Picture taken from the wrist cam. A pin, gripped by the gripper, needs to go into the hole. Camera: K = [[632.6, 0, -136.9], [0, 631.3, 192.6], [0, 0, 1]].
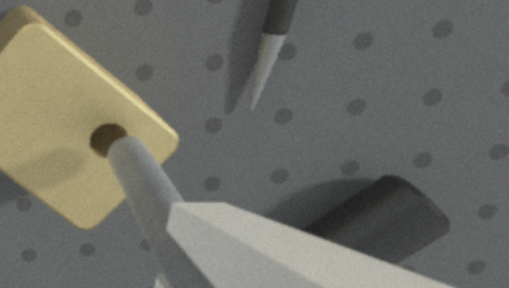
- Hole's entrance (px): (108, 140)
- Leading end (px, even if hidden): (126, 153)
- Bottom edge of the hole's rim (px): (105, 158)
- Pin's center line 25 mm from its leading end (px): (148, 191)
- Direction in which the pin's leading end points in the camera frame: [0.16, -0.42, 0.89]
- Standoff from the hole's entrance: 8.8 mm
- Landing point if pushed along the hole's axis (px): (119, 143)
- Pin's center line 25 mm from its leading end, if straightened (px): (152, 187)
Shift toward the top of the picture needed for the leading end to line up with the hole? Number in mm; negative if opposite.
0.6
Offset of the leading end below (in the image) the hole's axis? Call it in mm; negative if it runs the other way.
0.6
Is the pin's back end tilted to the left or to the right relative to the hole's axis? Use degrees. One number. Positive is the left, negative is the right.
1
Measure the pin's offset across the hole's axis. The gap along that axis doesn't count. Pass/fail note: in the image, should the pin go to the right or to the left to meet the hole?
To the left
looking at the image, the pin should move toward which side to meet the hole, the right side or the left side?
the left side
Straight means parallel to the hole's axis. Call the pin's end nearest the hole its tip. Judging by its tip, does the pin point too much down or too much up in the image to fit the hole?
up
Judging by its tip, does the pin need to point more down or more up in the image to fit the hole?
down
